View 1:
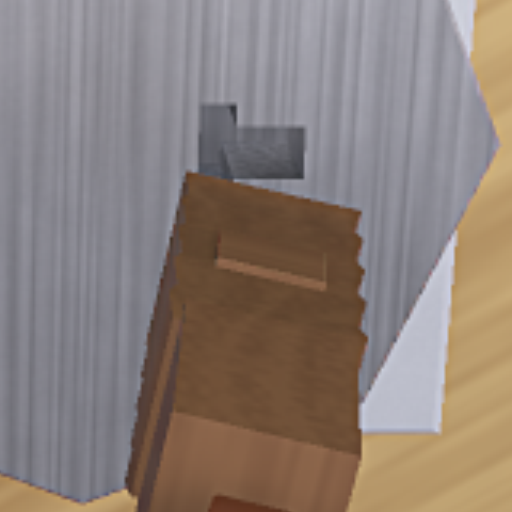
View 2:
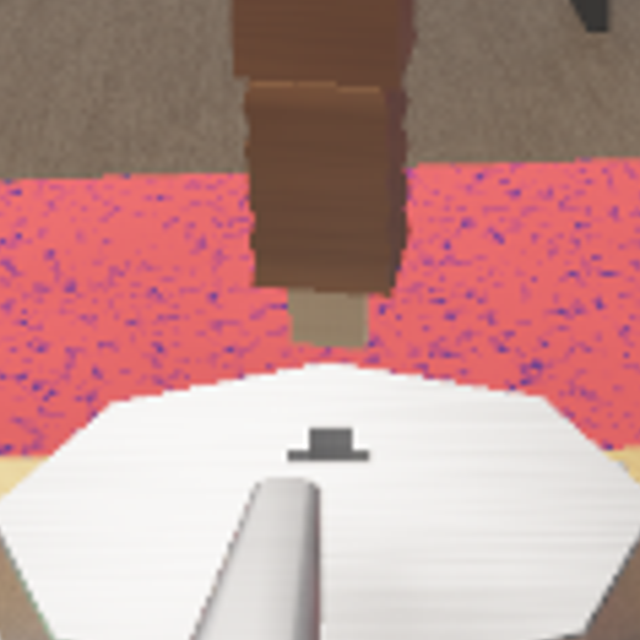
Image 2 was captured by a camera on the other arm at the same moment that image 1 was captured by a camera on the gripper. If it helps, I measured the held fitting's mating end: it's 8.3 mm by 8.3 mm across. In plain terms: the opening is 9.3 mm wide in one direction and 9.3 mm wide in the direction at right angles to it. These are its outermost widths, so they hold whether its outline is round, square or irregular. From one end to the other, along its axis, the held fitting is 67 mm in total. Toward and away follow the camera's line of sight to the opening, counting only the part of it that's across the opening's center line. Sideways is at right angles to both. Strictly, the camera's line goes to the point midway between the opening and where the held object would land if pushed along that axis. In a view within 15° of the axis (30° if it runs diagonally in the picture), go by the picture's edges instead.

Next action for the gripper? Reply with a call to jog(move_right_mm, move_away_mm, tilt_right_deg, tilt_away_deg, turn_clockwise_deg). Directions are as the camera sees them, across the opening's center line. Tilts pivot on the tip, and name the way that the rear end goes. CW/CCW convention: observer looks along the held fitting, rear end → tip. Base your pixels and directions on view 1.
jog(2.1, 0.0, 9, 4, -10)
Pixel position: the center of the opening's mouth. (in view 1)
x=251, y=153
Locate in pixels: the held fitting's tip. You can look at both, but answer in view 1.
x=254, y=232
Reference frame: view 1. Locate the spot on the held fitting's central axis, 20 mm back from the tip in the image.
x=247, y=343
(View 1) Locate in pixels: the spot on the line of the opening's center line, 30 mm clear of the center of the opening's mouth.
x=310, y=305
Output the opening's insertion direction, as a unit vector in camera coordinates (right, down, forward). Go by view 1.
[0.00, -0.30, 0.95]
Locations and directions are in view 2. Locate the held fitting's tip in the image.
x=334, y=326
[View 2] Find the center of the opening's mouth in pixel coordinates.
x=330, y=444
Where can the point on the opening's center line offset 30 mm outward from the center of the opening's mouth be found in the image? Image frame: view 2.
x=324, y=191
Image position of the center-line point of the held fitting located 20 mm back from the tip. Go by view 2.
x=329, y=167
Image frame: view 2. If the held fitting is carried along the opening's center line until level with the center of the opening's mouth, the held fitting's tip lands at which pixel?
x=337, y=452
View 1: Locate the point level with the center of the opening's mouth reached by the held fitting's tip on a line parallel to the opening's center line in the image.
x=228, y=161
